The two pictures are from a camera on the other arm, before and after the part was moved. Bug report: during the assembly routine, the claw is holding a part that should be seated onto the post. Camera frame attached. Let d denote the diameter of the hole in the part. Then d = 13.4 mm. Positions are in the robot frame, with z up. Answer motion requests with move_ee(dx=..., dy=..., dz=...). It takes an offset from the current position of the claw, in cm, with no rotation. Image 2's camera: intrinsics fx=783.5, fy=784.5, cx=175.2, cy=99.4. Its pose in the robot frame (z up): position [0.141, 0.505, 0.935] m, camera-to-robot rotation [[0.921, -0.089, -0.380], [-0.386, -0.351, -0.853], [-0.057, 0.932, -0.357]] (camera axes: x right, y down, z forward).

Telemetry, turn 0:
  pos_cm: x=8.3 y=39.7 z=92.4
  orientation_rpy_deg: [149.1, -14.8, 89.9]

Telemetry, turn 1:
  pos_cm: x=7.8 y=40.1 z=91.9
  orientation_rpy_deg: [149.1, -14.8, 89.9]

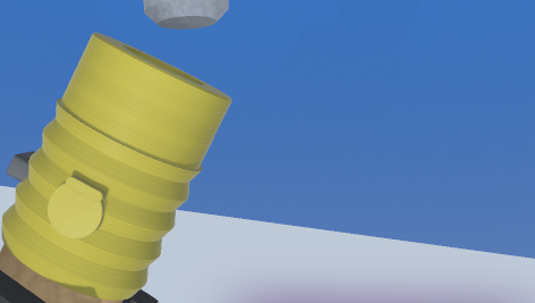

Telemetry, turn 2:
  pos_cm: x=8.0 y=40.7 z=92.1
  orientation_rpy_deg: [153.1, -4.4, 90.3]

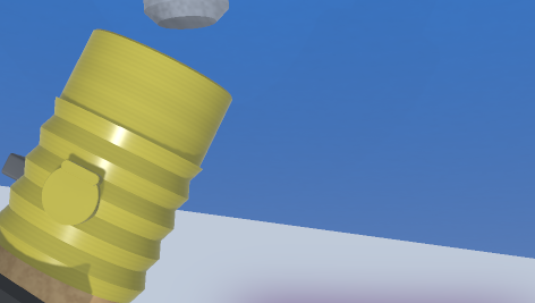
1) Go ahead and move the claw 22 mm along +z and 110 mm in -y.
move_ee(dx=0.0, dy=-11.0, dz=2.2)

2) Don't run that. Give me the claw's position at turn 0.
x=8.3 y=39.7 z=92.4

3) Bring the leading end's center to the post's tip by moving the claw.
move_ee(dx=0.4, dy=0.2, dz=-0.5)
